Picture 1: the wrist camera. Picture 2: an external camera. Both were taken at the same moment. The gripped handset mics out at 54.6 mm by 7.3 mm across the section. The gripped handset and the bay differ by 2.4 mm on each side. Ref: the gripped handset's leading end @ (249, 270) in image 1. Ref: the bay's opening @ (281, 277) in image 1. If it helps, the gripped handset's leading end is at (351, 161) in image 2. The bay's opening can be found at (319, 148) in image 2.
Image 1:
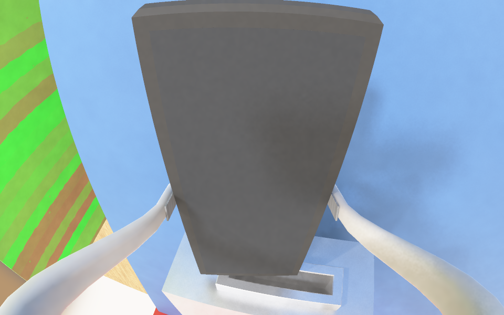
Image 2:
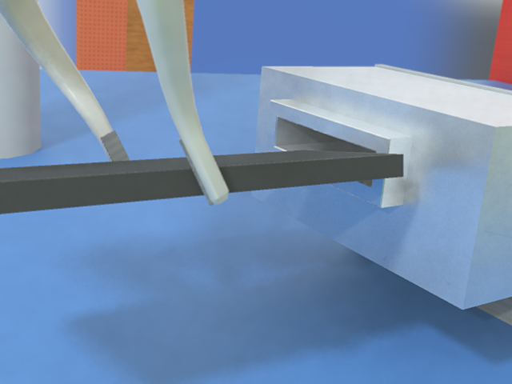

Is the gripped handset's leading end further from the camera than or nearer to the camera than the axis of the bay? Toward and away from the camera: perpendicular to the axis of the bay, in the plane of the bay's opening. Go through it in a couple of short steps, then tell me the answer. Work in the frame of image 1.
Image 1: leading end at (249, 270), bay at (281, 277)
Image 2: leading end at (351, 161), bay at (319, 148)
Let g be the gap along the axis, d the offset away from image 1's camera, and s the offset to the right in image 1
s ≈ -19.1 mm
In image 1 it looks -1.1 mm out along the axis: 0.37 g + 0.92 d + 0.14 s = -1.1
In image 2 it looks -10.8 mm out along the axis: 0.79 g + 0.13 d + 0.6 s = -10.8
Solving: g = 0.6 mm, d = 1.5 mm
Answer: Further
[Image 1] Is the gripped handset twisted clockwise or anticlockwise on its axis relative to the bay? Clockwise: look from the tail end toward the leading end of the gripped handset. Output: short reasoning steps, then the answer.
Across its leading end, its midline runs from (203, 269) to (294, 270)
Matched to the bay, that would run from (205, 260) to (293, 279)
So it's rolled about 12° anticlockwise
Answer: Anticlockwise
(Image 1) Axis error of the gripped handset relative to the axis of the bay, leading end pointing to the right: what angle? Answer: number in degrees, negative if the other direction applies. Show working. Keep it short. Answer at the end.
Leading end at (249, 270)
50 mm back along its center line: (250, 227)
If it were straight, that would be at (248, 226)
The difference has a component of 2.0 px to the right
At about 2.36 px/mm, that's 2.0 / 2.36 = 0.8 mm
Its tail end leans asin(0.8 / 50) = 1° that way, so its leading end points to the left
Answer: -1
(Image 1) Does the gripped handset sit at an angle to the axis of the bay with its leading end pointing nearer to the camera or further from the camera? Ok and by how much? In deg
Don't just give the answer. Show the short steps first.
If it were straight, the gripped handset would be seen about 22° from end-on
It's seen about 22° from end-on
Its tail end leans 22 - 22 = 0°
Answer: 0°
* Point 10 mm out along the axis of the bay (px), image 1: (283, 271)
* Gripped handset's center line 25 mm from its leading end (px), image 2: (293, 166)
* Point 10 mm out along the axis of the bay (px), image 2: (298, 150)
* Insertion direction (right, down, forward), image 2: [0.84, -0.09, 0.54]
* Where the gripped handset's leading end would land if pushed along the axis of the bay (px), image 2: (352, 161)
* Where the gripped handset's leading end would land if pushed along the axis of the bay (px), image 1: (249, 271)
